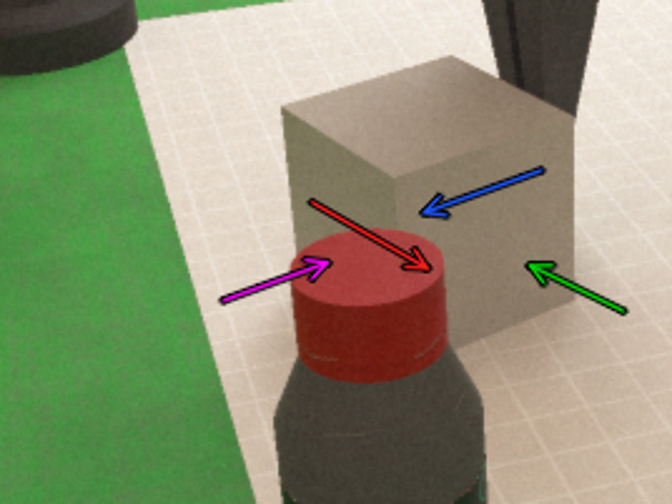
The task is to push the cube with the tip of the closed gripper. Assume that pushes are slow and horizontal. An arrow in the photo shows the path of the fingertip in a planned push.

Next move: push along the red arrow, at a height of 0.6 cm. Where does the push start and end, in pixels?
From (311, 202) to (426, 267)

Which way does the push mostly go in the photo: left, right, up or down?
right

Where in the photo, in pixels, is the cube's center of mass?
(430, 204)

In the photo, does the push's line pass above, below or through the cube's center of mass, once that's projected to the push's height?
Through it

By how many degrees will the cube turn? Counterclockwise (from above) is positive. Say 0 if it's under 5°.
0
